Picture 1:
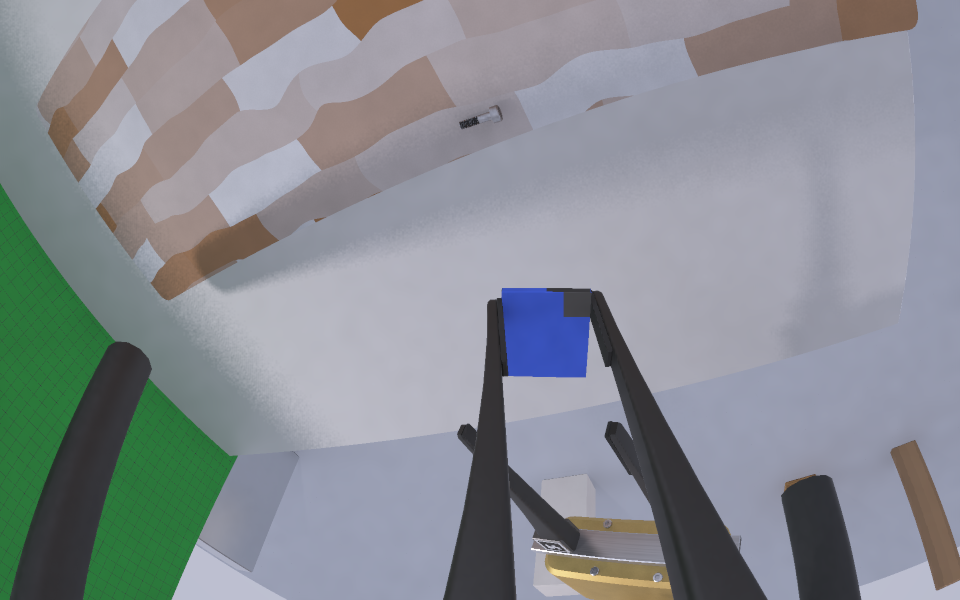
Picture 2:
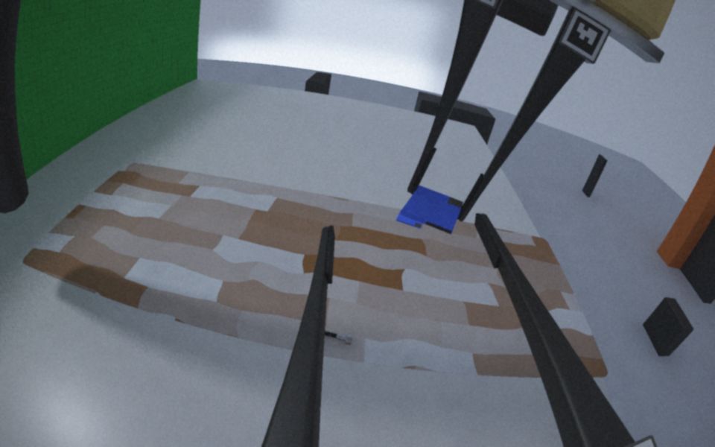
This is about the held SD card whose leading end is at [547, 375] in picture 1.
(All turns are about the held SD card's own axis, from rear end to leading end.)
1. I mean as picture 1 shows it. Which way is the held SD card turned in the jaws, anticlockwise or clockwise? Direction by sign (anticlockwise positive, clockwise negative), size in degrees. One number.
-9.0
